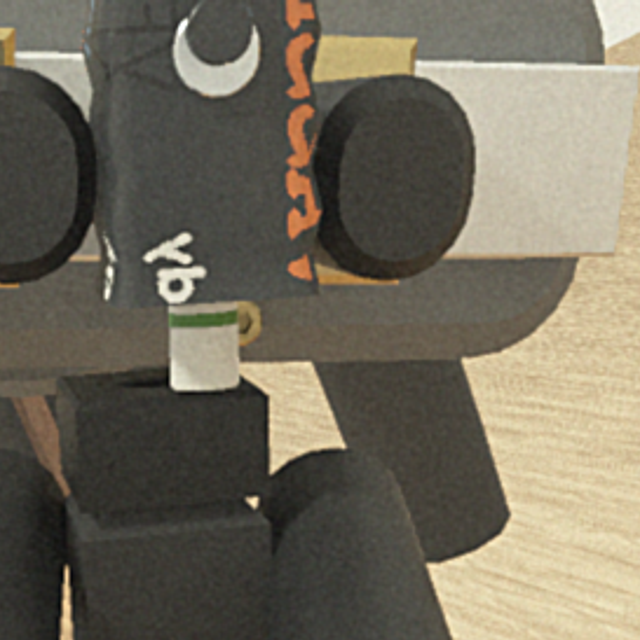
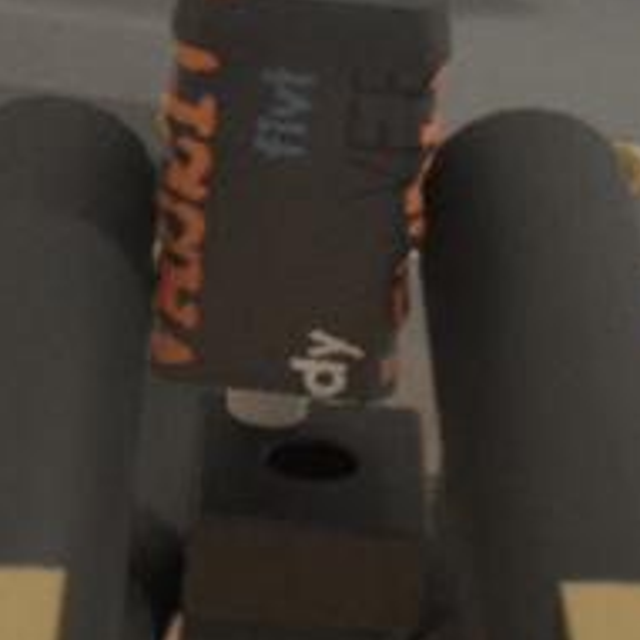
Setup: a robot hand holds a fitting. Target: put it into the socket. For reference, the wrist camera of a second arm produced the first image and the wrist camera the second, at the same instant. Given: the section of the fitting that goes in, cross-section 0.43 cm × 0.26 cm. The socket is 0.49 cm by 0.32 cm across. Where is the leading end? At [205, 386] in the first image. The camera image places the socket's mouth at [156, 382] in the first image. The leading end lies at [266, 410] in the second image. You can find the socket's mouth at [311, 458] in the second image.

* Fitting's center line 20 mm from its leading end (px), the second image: [303, 90]
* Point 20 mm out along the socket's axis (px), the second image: [356, 135]
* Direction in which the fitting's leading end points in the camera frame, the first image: [0.05, 0.94, 0.33]
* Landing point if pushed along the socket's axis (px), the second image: [265, 413]
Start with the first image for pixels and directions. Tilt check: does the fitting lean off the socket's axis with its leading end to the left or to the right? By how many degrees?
0 degrees
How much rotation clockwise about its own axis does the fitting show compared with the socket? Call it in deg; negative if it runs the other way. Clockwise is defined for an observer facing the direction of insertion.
3
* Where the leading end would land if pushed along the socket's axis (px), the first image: [205, 388]
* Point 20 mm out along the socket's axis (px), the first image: [143, 55]
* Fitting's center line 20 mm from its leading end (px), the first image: [196, 47]
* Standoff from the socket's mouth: 0 mm
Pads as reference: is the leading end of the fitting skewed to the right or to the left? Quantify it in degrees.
Right, 3 degrees
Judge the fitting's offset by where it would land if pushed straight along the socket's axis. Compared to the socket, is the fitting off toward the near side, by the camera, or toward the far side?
Toward the near side, 3 mm.
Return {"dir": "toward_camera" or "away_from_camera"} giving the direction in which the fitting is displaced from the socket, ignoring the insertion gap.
{"dir": "toward_camera"}
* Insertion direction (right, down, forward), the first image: [0.05, 0.94, 0.32]
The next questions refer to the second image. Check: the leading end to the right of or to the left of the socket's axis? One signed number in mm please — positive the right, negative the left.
-3
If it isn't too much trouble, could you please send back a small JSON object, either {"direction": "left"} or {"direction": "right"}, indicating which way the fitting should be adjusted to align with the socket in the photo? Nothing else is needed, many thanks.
{"direction": "right"}
